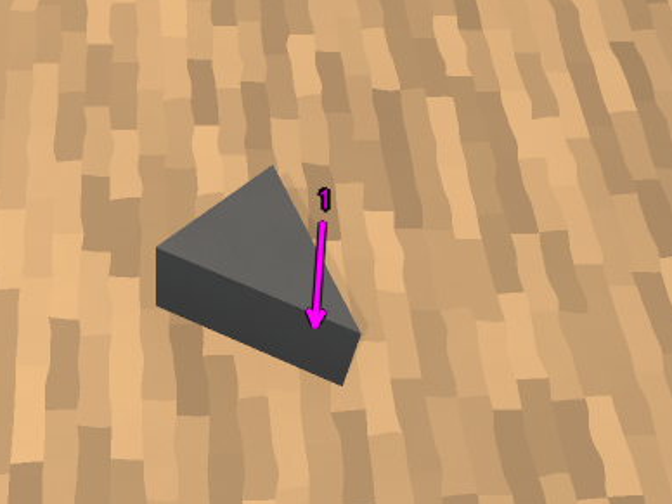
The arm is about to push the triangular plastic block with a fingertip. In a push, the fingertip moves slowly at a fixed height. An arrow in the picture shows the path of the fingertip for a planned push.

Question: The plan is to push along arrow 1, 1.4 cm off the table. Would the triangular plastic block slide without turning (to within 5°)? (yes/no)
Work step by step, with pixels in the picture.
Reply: The push goes from (322, 223) to (315, 325).
In the picture, it goes mostly down.
The center of mass is at (257, 276).
The push's line passes right of the center of mass.
Pushing down, right of the center of mass, turns it clockwise.
Answer: no
